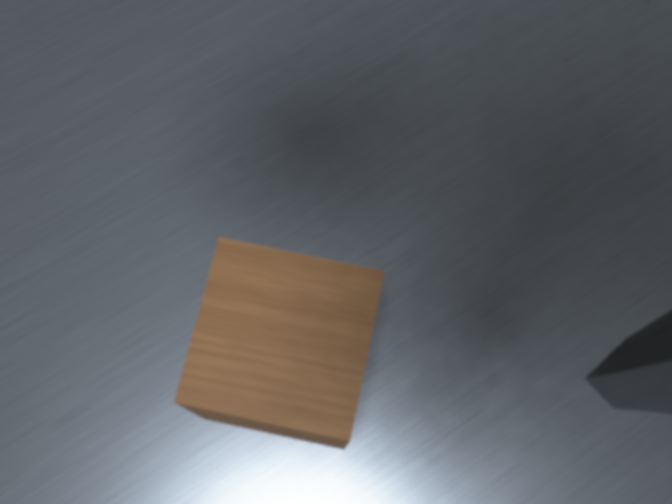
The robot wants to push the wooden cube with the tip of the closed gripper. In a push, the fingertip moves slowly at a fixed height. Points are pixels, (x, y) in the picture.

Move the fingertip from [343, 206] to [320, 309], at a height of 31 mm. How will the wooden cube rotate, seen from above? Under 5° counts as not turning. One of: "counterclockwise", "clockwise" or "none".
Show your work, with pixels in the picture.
In the picture, it goes mostly down.
The center of mass is at [286, 351]. Projected to the push's height, it's at [283, 342].
The push's line passes right of the center of mass.
Pushing down, right of the center of mass, turns it clockwise.
Answer: clockwise
